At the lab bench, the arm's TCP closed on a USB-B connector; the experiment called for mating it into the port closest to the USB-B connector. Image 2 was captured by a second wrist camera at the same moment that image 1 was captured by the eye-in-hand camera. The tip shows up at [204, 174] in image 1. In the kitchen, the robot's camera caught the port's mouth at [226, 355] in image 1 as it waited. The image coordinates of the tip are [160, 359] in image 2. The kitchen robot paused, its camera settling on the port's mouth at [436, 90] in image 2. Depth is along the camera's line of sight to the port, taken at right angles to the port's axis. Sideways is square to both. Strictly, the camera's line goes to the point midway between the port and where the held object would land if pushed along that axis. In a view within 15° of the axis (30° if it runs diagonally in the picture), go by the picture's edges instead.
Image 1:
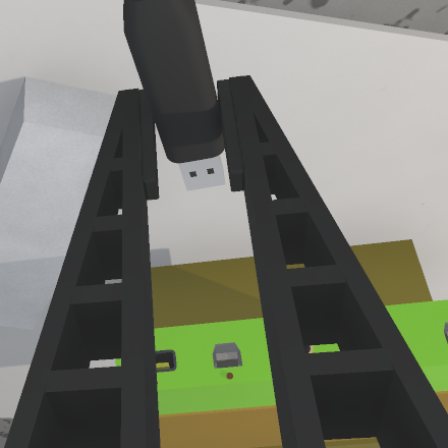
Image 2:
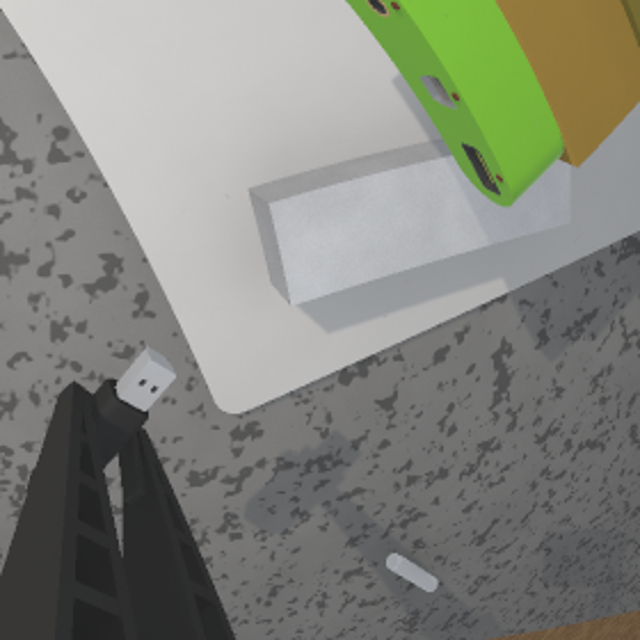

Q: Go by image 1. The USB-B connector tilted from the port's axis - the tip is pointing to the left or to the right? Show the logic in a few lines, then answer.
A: Tip at [204, 174]
30 mm back along its center line: [177, 78]
If it were straight, that would be at [197, 73]
The difference has a component of 20.0 px to the left
At about 5.65 px/mm, that's 20.0 / 5.65 = 3.5 mm
Its rear end leans asin(3.5 / 30) = 7° that way, so its tip points to the right
Answer: right

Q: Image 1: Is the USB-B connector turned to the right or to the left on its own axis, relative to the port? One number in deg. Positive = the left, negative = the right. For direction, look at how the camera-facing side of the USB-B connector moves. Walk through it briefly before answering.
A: Across its tip, its midline runs from [186, 177] to [223, 171]
Matched to the port, that would run from [186, 178] to [223, 170]
So it's rolled about 2° to the left
Answer: 2
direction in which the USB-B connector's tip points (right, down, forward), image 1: [0.28, 0.57, 0.77]
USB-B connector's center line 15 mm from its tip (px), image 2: [121, 405]
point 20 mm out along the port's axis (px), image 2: [378, 145]
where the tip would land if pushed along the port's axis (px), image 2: [436, 97]
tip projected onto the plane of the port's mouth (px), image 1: [218, 349]

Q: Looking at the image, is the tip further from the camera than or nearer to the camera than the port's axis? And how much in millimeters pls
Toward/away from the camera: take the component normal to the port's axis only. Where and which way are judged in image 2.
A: 3.0 mm further
